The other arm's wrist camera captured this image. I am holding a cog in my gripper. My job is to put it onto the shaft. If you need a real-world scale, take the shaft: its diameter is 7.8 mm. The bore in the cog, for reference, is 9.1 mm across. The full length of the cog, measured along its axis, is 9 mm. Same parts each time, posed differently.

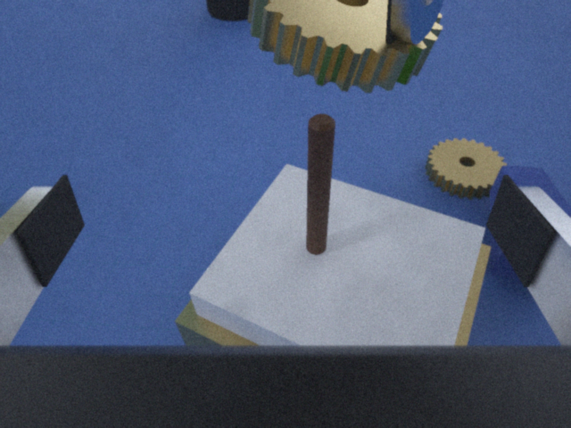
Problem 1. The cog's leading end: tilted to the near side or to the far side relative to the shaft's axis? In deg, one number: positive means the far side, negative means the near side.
+5
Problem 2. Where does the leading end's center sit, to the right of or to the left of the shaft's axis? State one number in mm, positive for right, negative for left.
+2.9
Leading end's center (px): (338, 33)

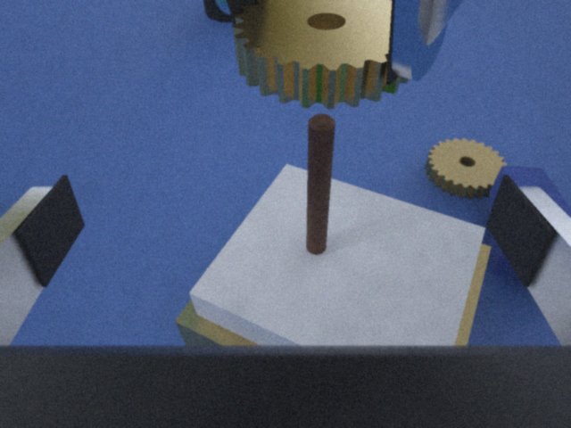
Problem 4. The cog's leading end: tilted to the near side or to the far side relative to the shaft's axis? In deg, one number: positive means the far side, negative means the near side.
0
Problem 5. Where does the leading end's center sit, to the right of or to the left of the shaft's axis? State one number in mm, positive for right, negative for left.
0.0
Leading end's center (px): (324, 58)
